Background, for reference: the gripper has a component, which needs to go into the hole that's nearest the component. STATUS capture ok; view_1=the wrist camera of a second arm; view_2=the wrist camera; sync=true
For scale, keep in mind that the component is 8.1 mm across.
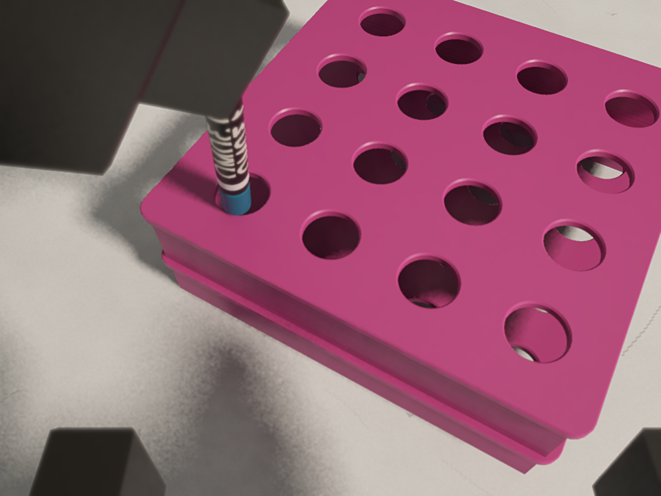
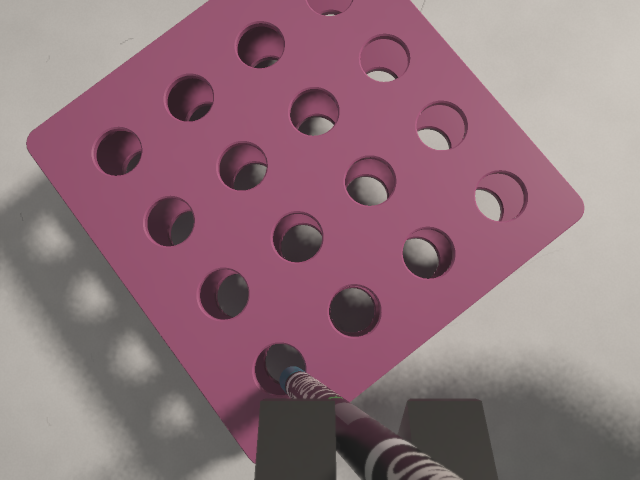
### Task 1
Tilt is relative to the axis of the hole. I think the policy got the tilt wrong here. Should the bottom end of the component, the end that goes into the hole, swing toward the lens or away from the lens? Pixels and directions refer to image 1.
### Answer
toward
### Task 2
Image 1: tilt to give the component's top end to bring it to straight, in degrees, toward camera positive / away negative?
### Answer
-13°
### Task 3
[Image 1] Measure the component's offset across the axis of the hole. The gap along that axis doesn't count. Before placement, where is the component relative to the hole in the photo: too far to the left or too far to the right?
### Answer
It's too far to the left.
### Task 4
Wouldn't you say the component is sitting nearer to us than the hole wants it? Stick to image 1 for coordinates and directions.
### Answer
Yes
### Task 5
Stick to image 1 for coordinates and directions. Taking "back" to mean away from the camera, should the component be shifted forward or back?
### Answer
back
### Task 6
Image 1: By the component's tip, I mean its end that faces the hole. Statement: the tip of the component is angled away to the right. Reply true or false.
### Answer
false
